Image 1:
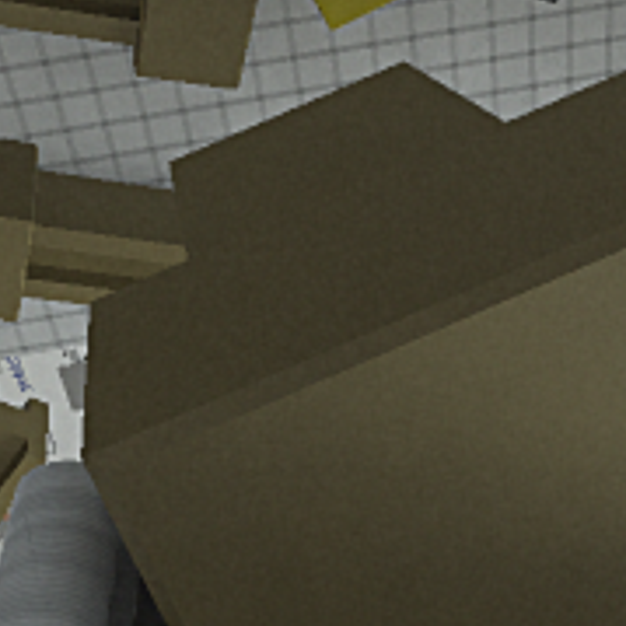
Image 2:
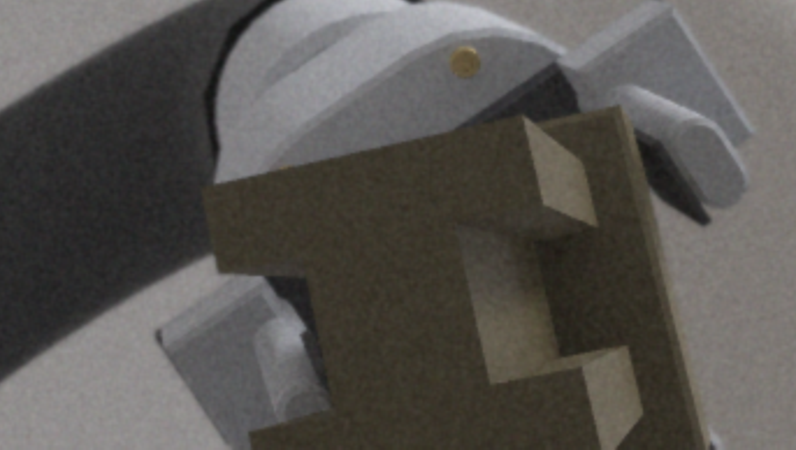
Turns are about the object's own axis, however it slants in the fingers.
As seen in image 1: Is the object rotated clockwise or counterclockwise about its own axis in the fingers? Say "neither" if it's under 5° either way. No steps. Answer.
counterclockwise
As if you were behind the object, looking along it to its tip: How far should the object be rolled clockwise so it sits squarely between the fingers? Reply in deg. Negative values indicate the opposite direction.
22
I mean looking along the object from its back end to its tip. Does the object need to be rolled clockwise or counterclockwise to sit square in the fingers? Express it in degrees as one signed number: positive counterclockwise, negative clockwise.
-22
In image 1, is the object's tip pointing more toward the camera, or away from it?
away
